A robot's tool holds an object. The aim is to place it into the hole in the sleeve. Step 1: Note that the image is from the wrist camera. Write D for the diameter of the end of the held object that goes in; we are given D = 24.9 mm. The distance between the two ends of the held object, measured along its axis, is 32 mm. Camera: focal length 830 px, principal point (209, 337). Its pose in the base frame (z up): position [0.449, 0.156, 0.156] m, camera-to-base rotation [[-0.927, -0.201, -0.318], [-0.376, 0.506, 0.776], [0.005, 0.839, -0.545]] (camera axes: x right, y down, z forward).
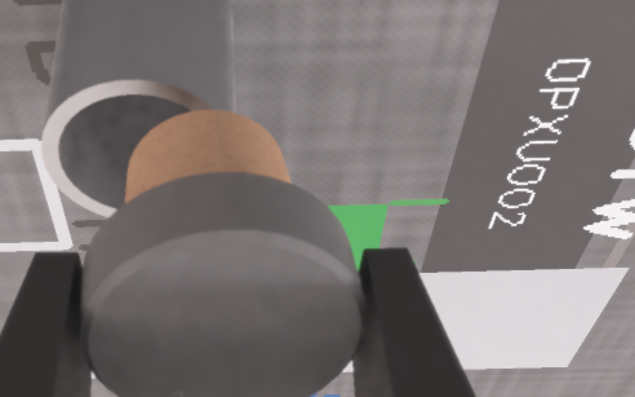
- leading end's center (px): (206, 177)
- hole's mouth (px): (140, 158)
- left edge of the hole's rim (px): (58, 155)
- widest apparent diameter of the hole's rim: 163 px
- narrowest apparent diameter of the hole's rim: 117 px
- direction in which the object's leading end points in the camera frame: [-0.07, -0.75, 0.65]
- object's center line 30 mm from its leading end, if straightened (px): (207, 352)
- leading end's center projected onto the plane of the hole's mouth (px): (206, 133)
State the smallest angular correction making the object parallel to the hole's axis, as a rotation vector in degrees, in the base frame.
[-9, 1, 0]
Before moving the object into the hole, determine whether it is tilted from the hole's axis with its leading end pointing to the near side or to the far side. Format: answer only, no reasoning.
far side
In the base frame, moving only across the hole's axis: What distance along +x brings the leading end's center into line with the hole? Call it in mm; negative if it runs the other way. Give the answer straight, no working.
7.7
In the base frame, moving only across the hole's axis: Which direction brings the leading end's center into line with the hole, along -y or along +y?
+y
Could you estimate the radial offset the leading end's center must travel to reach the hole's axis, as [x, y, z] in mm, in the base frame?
[7.7, 8.6, 0.0]
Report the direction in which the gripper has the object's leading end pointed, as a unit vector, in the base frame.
[0.01, 0.15, -0.99]
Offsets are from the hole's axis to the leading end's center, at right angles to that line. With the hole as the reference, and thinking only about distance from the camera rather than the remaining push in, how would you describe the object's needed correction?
Further from the camera
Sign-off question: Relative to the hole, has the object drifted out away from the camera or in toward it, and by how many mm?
In toward the camera, 5.7 mm
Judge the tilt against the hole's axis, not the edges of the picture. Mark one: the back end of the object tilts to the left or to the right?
right
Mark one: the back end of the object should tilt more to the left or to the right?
left
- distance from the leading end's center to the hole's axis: 11.6 mm
